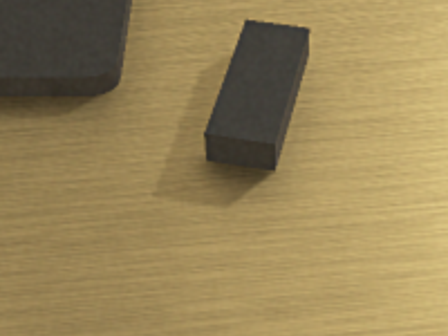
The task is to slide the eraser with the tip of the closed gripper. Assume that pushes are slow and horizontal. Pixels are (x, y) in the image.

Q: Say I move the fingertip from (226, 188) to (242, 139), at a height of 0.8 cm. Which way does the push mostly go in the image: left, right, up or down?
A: up

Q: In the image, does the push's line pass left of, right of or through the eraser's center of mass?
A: Through it

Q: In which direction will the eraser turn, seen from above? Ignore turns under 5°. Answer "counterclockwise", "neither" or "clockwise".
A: neither
